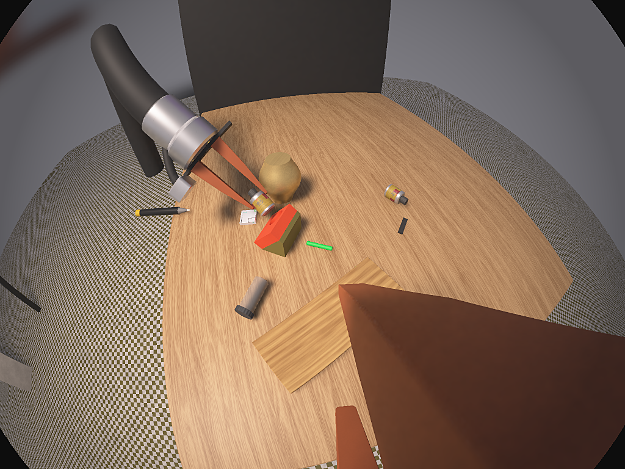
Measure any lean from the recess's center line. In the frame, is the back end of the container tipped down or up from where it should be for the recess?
up
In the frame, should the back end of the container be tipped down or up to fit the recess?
down
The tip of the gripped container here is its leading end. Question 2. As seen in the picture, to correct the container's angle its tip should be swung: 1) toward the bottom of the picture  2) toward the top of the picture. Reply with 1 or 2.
2
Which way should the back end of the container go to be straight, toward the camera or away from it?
Toward the camera, by 16.8°.
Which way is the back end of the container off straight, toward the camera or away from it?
Away from the camera, by 16.8°.
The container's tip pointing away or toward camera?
toward
